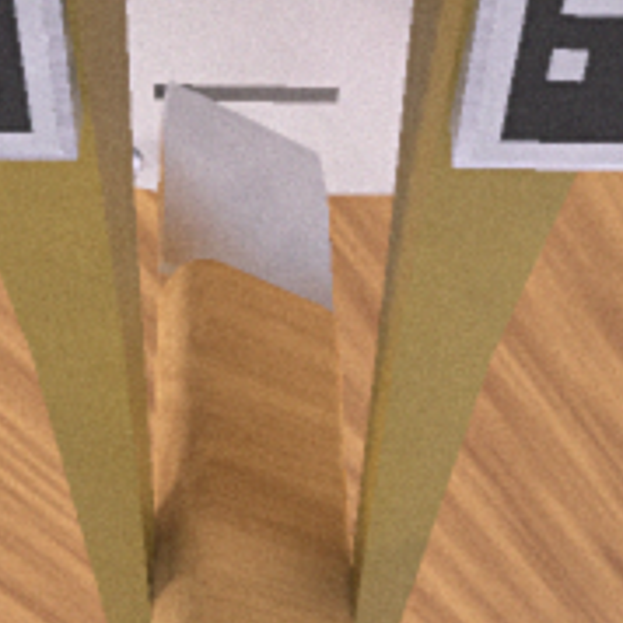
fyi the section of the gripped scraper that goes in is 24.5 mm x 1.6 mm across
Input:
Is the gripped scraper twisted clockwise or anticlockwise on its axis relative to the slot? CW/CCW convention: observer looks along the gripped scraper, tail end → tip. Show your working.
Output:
Across its tip, its midline runs from (169, 82) to (316, 154)
Matched to the slot, that would run from (159, 120) to (330, 118)
So it's rolled about 30° clockwise
So: Clockwise
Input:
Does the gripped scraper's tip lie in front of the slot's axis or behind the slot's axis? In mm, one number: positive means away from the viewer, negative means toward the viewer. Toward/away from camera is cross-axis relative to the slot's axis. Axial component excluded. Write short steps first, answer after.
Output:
Tip at (244, 119), slot at (245, 93)
Gap along the axis ≈ 8.4 mm
Pushed straight in, it lands at (246, 76)
Its miss has a component of 17.7 px toward the viewer
Scale that way ≈ 6.48 px/mm
Offset = 17.7 / 6.48 = 2.7 mm
So: -2.7
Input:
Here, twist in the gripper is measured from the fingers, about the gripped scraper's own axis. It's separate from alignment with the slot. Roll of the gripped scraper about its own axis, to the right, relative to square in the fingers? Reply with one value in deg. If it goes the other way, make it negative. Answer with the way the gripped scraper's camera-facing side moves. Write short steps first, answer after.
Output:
Across its tip, its midline runs from (169, 82) to (316, 154)
Square in the fingers, that would run from (159, 120) to (330, 118)
So it's rolled about 30° to the right
So: 30
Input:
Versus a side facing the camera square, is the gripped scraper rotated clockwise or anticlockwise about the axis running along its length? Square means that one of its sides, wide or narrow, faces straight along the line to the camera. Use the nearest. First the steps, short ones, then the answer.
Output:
Across its tip, its midline runs from (169, 82) to (316, 154)
Square to the camera, that would run from (159, 121) to (330, 116)
So it's rolled about 31° clockwise
So: Clockwise
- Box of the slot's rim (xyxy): [153, 84, 338, 103]
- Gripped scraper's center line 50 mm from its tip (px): (250, 415)
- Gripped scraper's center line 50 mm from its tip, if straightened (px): (234, 416)
